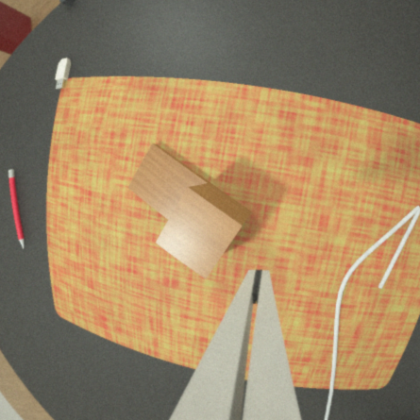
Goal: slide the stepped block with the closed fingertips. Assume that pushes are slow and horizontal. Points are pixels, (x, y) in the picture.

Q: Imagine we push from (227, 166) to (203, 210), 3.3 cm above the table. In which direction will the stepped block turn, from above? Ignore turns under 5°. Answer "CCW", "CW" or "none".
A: none
